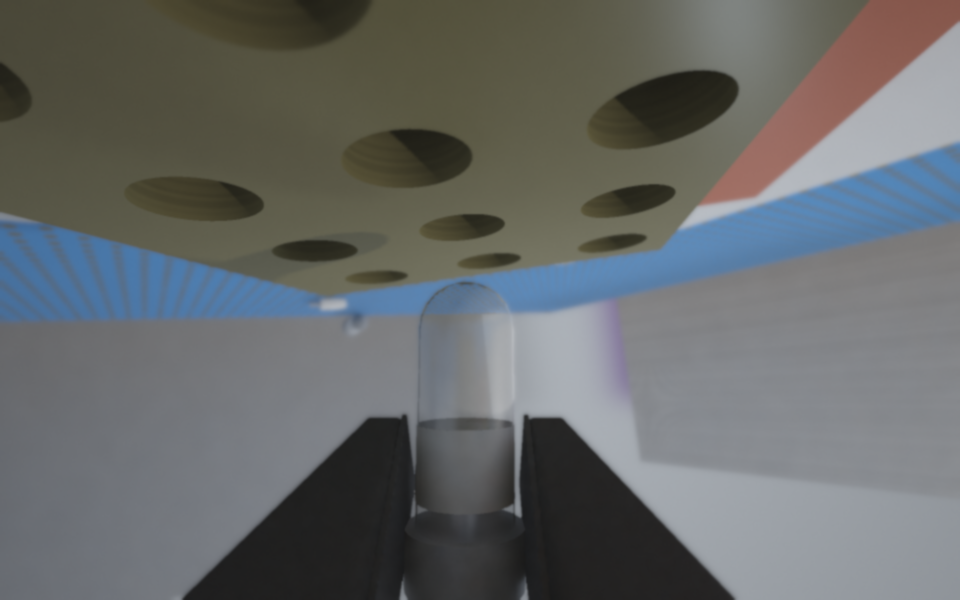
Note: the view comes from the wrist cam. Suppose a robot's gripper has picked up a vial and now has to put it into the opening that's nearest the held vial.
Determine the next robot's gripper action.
Tilt the vial's tail end 6° to the right, pivoting on its tip. Move the vial 7.7 mm away from the viewer. Then push it straight in.
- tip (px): [466, 282]
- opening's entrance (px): [462, 228]
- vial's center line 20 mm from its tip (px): [465, 419]
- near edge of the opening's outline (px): [460, 214]
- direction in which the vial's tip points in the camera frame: [0.00, -0.99, 0.13]
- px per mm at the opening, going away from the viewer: 1.8
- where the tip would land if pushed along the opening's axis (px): [459, 213]
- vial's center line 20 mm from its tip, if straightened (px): [479, 418]
